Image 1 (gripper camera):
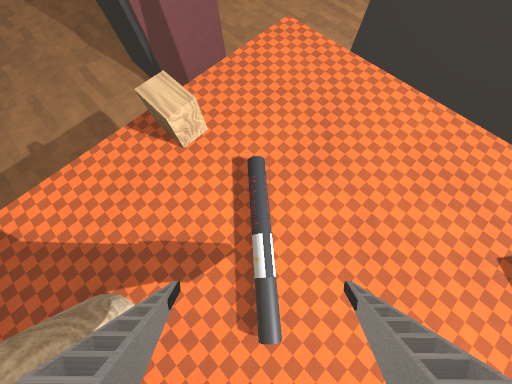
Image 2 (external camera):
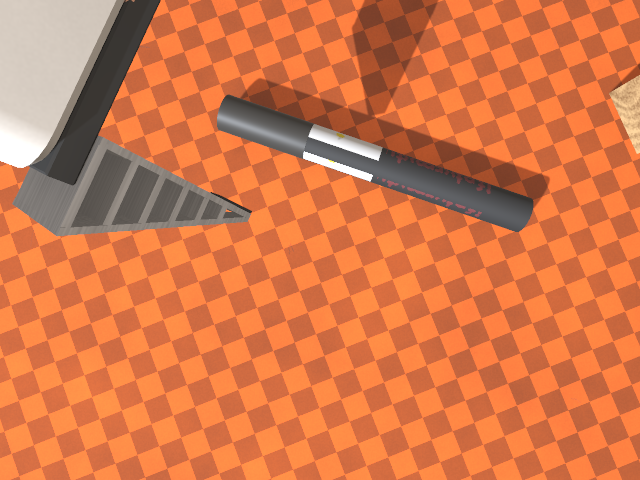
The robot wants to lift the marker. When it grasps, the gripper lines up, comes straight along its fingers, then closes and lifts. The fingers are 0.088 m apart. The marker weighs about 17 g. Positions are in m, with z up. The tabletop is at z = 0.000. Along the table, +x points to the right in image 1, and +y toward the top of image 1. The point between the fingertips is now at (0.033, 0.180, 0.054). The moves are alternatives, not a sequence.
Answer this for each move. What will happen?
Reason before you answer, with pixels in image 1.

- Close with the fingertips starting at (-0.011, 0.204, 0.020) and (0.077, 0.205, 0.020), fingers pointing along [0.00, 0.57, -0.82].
Open fingertips: (200, 247) and (321, 247)
Their height above the table: 0.020 m
Way in: clear.
Between the pads: nothing. They close 0.004 m short of it.
Answer: The fingers miss it, and close on air.

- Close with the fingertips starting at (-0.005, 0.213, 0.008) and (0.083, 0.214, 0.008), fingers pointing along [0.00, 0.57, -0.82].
Open fingertips: (213, 237) and (323, 237)
Their height above the table: 0.008 m
Way in: clear.
The fingers overlap it by 0.012 m from their tips.
Width at the pads: 0.016 m
Once gripped, the pads press on it about 5° from head-on.
Weight: about 17 g
Center of mass: (262, 237)
The pads can hold that.
Answer: It's held firmly, and lifts cleanly.

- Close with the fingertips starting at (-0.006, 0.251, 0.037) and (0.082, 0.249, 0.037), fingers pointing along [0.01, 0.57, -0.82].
Open fingertips: (207, 179) and (327, 181)
Their height above the table: 0.037 m
Way in: clear.
Between the pads: nothing. They close 0.023 m short of it.
Answer: The fingers miss it, and close on air.
